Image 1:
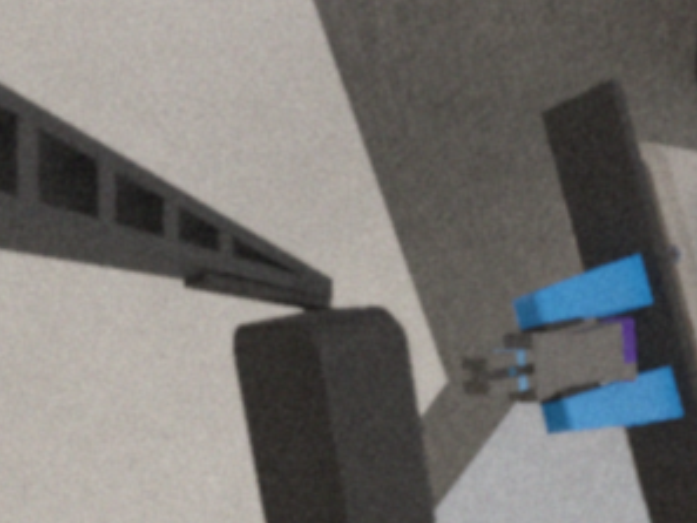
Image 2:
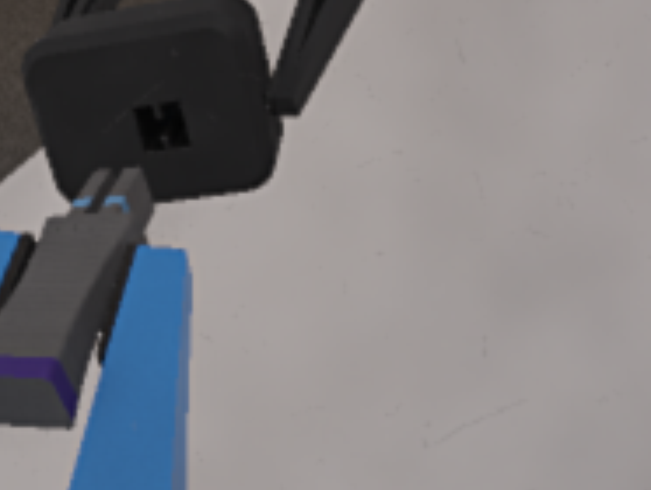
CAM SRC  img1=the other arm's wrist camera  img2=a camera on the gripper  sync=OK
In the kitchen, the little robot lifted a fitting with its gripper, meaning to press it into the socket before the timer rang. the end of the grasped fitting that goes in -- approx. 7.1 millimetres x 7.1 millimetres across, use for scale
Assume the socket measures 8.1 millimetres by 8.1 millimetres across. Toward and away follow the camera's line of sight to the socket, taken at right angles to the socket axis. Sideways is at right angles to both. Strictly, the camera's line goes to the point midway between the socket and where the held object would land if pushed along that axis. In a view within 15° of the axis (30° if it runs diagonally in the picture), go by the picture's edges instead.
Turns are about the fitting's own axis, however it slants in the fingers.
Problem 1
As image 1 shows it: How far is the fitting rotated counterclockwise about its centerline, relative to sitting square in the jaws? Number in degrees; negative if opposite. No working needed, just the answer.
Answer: -11.8
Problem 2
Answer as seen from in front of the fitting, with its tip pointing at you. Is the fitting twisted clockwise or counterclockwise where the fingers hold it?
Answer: Clockwise
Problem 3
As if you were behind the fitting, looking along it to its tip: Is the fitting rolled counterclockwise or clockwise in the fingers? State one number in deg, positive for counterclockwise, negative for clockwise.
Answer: 11.8
